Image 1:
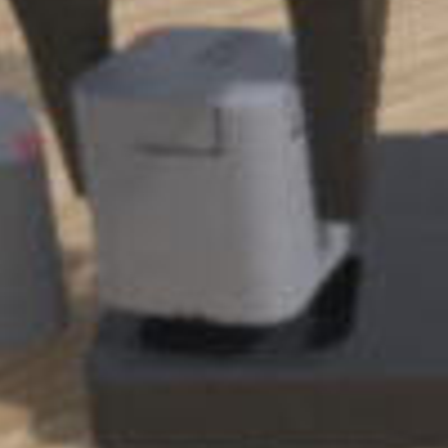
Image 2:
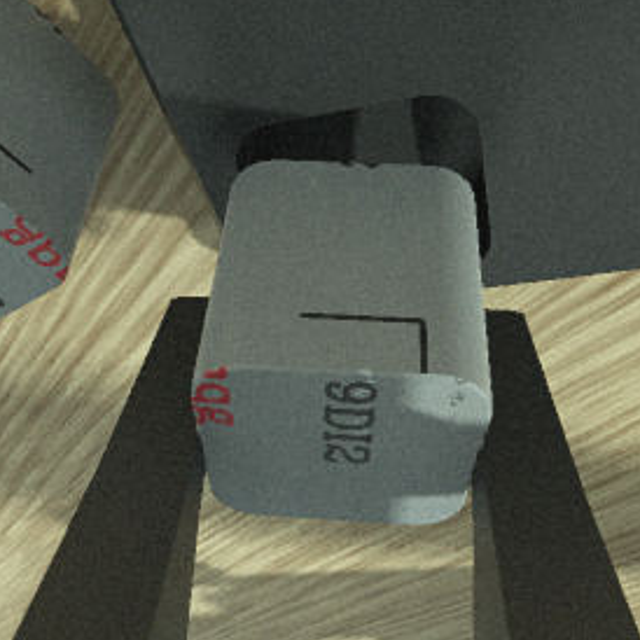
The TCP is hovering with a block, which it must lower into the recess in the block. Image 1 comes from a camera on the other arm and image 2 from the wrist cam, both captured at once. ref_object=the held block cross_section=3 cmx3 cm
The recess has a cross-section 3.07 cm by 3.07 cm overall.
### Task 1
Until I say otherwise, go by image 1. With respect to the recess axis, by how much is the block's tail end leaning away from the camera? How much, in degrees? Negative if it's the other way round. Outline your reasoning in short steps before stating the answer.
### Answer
If it were straight, the block would be seen about 62° from end-on
It's seen about 64° from end-on
Its tail end leans 64 - 62 = 2° away from the camera, so its leading end points towards the camera
So: 2

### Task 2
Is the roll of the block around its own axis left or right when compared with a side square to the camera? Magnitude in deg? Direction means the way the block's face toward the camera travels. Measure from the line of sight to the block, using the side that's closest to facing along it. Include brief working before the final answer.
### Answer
Across its leading end, its midline runs from (131, 261) to (325, 280)
Square to the camera, that would run from (120, 280) to (330, 260)
So it's rolled about 25° left
So: Left, 25°

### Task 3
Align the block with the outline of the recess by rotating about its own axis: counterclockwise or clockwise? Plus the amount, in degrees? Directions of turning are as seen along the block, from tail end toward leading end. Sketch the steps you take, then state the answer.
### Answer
Across its leading end, its midline runs from (131, 261) to (325, 280)
Matched to the recess, that would run from (122, 272) to (330, 268)
So it's rolled about 14° clockwise
So: Counterclockwise, 14°

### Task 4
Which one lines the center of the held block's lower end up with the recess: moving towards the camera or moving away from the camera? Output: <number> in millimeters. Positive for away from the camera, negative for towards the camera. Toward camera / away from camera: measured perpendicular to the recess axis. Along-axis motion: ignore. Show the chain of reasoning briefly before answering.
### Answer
Image 1: leading end at (226, 270), recess at (252, 298)
Image 2: leading end at (348, 254), recess at (368, 206)
Let g be the gap along the axis, d the offset away from image 1's camera, and s the offset to the right in image 1
s ≈ -3.4 mm
In image 1 it looks 4.3 mm out along the axis: 0.88 g + 0.48 d = 4.3
In image 2 it looks 6.2 mm out along the axis: 0.67 g - 0.68 d - 0.29 s = 6.2
Solving: g = 5.9 mm, d = -1.9 mm
So: 1.9
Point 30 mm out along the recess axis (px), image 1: (233, 107)
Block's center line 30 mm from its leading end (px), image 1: (206, 71)
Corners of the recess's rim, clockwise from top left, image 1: (166, 251), (365, 246), (350, 351), (129, 354)
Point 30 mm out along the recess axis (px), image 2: (362, 392)
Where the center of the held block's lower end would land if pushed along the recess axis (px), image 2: (350, 223)
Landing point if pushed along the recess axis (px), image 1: (230, 306)
